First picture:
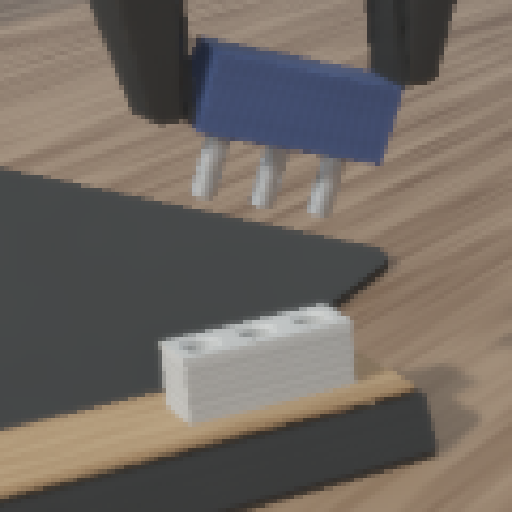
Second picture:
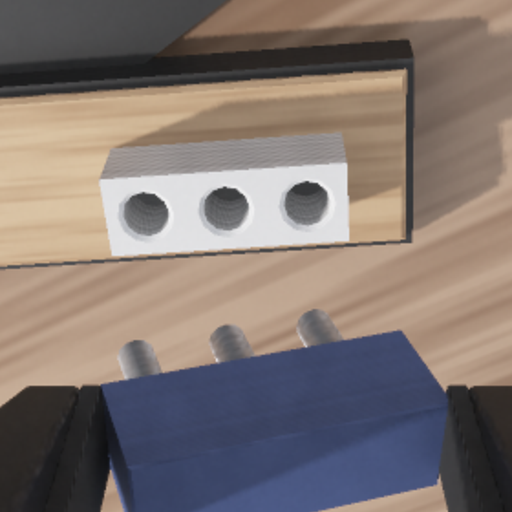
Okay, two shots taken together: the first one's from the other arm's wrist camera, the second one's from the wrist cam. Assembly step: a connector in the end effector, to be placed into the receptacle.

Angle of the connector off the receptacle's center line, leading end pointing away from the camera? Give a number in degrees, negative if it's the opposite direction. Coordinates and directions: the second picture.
-5
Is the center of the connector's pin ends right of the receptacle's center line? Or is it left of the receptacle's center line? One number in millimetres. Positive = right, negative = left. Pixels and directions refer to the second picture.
1.5
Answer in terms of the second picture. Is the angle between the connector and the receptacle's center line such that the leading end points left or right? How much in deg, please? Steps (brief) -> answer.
Leading end at [226, 339]
20 mm back along its center line: [274, 435]
If it were straight, that would be at [220, 424]
The difference has a component of 55.4 px right
At about 8.63 px/mm, that's 55.4 / 8.63 = 6.4 mm
Its tail end leans asin(6.4 / 20) = 19° that way, so its leading end points left
Final answer: 19° left
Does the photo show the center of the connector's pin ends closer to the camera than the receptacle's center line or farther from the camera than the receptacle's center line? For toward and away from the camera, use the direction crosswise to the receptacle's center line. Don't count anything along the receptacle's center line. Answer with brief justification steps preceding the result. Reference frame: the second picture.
The second picture: leading end at [226, 339], receptacle at [226, 210]
The first picture: leading end at [261, 204], receptacle at [256, 330]
Let g be the gap along the axis, d the offset away from the second picture's camera, and s the offset to the right in the second picture
s ≈ 1.5 mm
In the second picture it looks 16.2 mm out along the axis: 0.38 g + 0.93 d - 0.01 s = 16.2
In the first picture it looks 23.5 mm out along the axis: 0.94 g - 0.32 d + 0.08 s = 23.5
Solving: g = 27.0 mm, d = 6.4 mm
Final answer: Farther
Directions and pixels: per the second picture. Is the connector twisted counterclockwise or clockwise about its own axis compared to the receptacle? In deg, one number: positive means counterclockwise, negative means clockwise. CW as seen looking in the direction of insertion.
-4
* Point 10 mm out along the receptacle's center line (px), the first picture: [252, 282]
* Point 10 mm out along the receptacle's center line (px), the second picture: [223, 238]
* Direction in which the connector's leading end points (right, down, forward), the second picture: [-0.31, -0.64, 0.70]
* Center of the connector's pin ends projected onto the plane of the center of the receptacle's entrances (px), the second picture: [232, 252]
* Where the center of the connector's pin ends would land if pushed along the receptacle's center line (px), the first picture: [272, 339]
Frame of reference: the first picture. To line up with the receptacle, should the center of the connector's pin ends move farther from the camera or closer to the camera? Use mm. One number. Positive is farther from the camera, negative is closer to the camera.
6.0
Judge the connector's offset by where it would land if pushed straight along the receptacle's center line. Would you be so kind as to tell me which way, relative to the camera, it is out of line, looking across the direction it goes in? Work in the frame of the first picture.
Toward the camera
